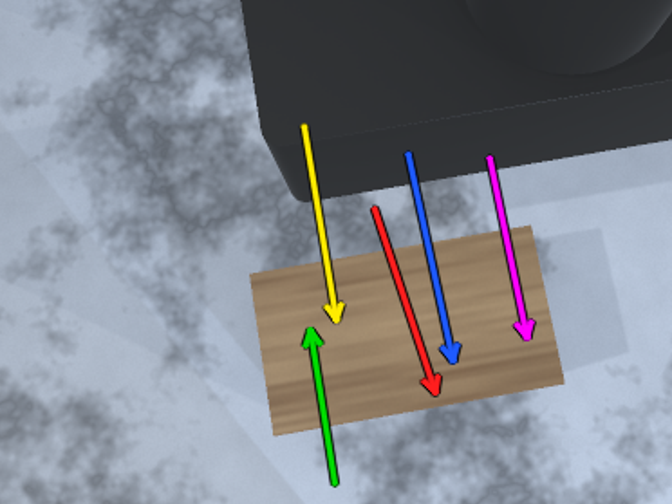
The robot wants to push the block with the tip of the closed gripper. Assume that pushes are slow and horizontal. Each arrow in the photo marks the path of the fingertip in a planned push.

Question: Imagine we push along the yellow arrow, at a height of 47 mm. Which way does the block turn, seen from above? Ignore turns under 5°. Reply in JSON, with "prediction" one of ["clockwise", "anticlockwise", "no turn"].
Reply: {"prediction": "anticlockwise"}
